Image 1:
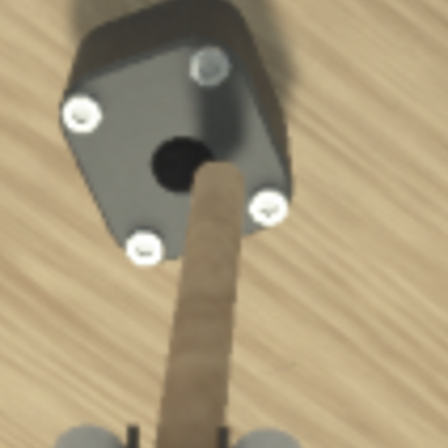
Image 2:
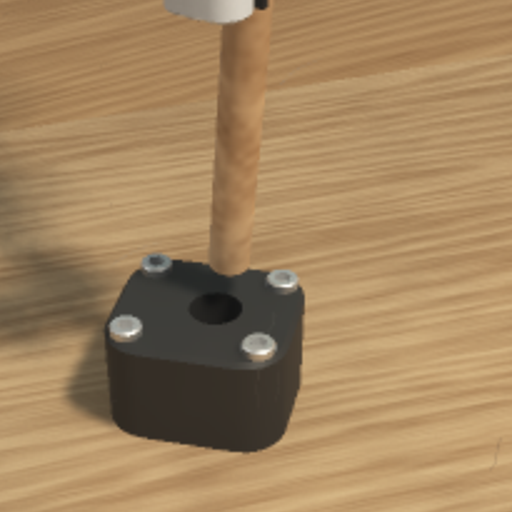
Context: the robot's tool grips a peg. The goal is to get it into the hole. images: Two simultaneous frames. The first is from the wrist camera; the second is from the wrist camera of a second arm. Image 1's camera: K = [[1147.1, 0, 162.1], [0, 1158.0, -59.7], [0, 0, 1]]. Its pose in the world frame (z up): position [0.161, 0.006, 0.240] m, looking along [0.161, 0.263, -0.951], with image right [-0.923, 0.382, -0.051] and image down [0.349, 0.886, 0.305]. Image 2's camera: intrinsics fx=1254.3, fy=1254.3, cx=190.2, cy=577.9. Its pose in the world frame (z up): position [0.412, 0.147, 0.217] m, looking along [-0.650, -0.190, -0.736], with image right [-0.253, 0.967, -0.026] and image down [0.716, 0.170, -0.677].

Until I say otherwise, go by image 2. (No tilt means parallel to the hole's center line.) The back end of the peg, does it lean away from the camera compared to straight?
No
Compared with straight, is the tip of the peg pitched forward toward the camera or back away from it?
The tip is pitched back away from the camera.
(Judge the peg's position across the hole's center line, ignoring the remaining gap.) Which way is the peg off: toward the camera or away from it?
Away from the camera, 6 mm.
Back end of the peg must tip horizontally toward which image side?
Left
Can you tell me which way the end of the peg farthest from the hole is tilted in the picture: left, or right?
Right
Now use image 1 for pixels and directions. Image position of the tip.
[219, 182]
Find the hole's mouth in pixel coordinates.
[183, 165]
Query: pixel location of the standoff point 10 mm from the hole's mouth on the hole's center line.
[181, 195]
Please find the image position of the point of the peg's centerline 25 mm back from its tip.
[207, 288]
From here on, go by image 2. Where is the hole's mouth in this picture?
[215, 308]
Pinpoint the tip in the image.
[229, 261]
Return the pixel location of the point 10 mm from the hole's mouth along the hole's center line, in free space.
[215, 266]
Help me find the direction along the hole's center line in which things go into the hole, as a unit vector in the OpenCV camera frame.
[0.03, 0.68, 0.74]
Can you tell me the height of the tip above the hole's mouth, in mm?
7
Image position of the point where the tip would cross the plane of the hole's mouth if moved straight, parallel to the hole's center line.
[229, 292]
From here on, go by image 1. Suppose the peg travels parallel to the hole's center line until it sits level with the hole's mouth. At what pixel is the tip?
[220, 160]
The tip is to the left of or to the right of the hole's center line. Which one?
Right
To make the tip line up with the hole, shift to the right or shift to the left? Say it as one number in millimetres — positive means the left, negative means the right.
+6
